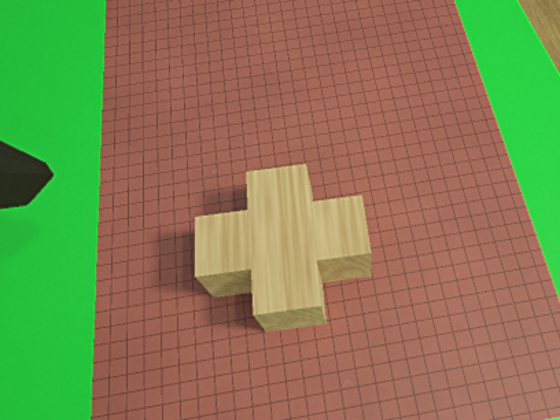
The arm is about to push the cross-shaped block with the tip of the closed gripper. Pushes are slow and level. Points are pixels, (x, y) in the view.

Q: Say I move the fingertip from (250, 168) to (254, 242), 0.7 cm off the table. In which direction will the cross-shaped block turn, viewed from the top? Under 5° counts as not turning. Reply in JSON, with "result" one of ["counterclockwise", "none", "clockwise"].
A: {"result": "counterclockwise"}
